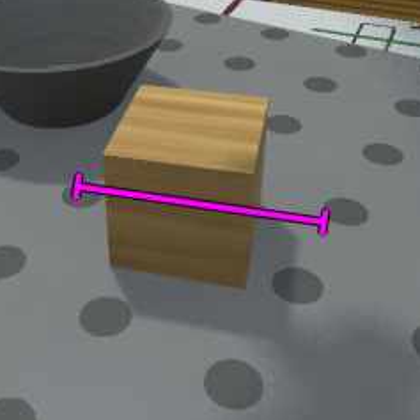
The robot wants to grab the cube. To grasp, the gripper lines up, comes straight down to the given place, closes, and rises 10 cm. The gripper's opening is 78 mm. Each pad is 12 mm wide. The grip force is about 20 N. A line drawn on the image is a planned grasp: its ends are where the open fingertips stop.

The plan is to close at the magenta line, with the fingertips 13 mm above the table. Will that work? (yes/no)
yes
